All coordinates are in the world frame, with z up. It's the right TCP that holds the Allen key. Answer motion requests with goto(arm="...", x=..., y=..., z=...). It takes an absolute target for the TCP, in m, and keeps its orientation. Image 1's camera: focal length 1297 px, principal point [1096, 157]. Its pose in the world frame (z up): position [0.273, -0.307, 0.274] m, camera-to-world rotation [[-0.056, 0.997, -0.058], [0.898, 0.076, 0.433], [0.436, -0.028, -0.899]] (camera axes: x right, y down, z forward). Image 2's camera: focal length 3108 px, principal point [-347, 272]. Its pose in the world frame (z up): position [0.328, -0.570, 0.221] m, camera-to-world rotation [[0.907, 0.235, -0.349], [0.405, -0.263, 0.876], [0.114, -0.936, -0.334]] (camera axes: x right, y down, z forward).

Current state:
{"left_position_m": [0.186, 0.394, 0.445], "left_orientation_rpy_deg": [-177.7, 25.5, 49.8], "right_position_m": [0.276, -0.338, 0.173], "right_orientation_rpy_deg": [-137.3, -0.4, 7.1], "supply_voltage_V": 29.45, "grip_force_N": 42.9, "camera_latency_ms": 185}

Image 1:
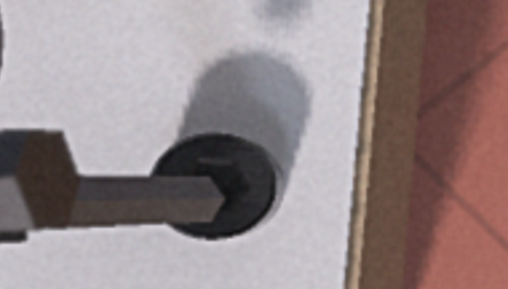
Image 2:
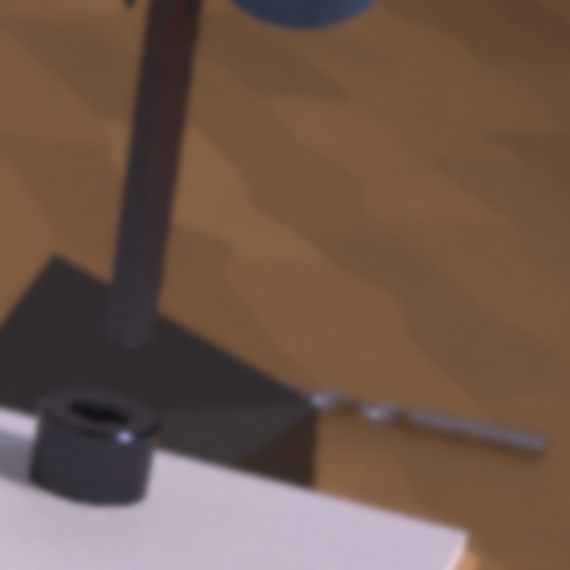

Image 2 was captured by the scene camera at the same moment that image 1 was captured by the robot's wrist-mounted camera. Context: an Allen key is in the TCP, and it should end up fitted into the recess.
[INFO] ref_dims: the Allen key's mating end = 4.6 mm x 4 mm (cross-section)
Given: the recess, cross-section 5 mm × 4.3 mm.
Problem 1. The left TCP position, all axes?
[0.186, 0.394, 0.445]
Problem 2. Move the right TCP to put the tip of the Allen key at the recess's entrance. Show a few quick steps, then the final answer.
Now at [0.276, -0.338, 0.173]
Move by [-0.001, 0.000, -0.007]
x: 0.276 - 0.001 = 0.275
y: -0.338 + 0.000 = -0.338
z: 0.173 - 0.007 = 0.166
Final answer: goto(arm="right", x=0.275, y=-0.338, z=0.166)
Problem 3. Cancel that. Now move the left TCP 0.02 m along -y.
goto(arm="left", x=0.186, y=0.374, z=0.445)
